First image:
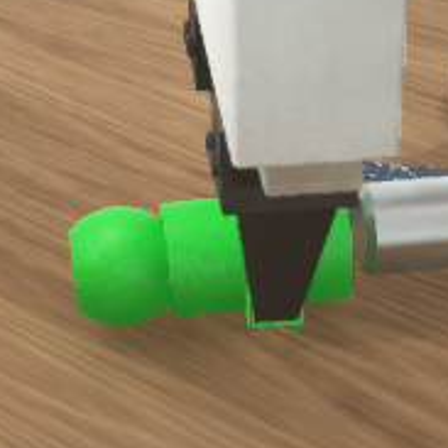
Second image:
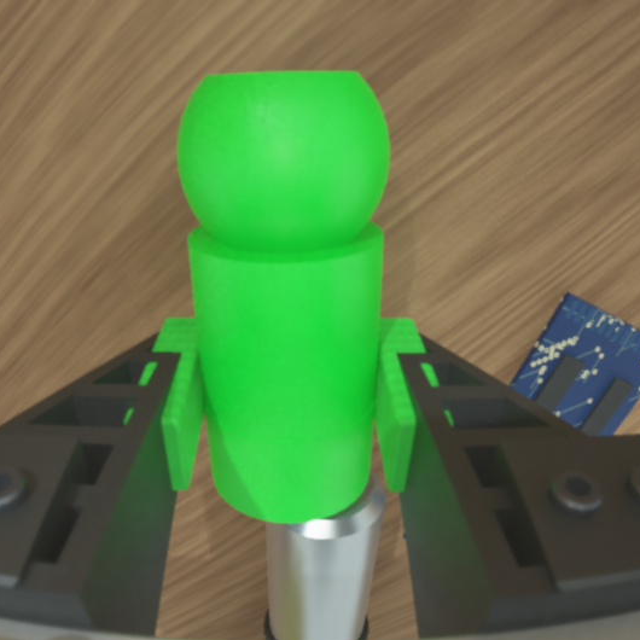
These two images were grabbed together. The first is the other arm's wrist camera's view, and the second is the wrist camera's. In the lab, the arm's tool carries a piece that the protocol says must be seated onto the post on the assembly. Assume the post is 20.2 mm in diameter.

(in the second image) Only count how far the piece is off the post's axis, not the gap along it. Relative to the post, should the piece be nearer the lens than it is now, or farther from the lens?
Farther
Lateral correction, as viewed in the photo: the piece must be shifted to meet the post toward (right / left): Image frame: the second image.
Right
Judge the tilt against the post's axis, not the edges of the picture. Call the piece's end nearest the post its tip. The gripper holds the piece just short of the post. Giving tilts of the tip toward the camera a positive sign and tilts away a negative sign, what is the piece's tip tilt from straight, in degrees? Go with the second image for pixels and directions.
+1.5°
